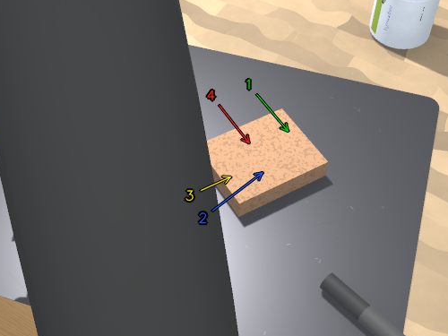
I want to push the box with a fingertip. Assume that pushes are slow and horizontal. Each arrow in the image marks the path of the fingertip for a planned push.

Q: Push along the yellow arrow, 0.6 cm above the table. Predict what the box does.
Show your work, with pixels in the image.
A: The push goes from (200, 190) to (230, 177).
In the image, it goes mostly right.
The center of mass is at (261, 160).
The push's line passes through the center of mass.
Pushing right, through the center of mass, slides it with almost no turn.
Answer: It slides along with almost no turn.
